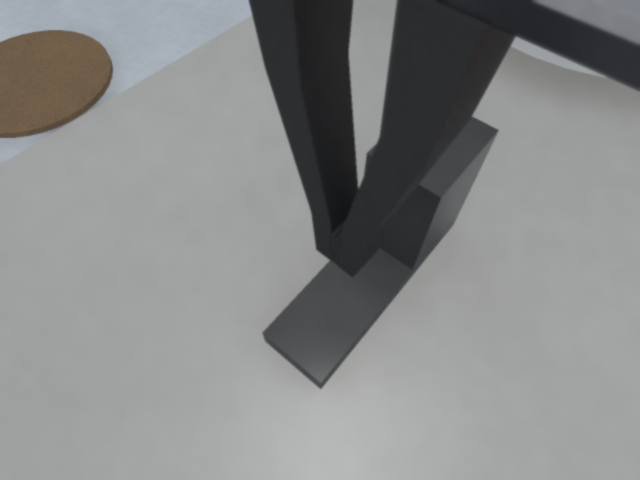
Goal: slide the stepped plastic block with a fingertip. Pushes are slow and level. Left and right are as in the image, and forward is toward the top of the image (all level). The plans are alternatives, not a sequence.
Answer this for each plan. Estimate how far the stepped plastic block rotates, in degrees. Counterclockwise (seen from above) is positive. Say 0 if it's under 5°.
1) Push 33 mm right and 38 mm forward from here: 0
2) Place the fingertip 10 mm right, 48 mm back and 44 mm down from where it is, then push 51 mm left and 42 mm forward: -36
